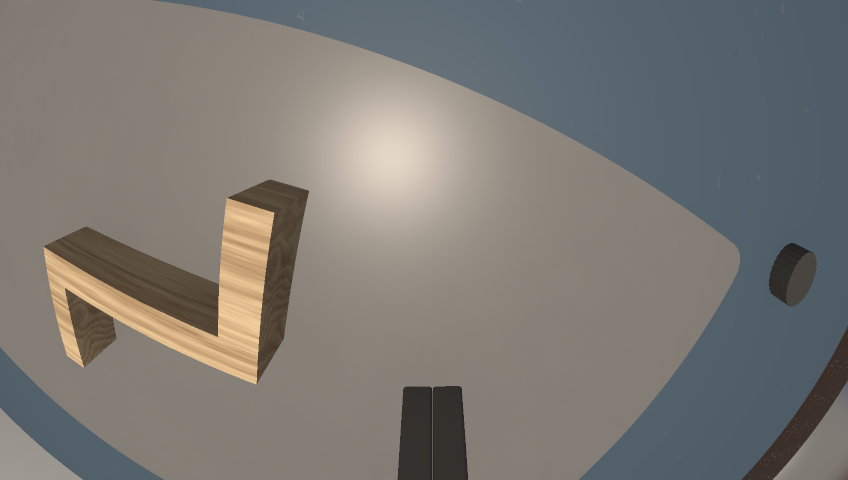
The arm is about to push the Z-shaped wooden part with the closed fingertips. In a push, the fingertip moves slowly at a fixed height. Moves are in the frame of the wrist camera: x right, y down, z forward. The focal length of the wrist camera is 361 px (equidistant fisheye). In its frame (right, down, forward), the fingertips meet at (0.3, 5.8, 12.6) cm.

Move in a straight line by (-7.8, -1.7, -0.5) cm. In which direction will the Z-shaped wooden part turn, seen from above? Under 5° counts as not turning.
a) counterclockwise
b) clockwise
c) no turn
c
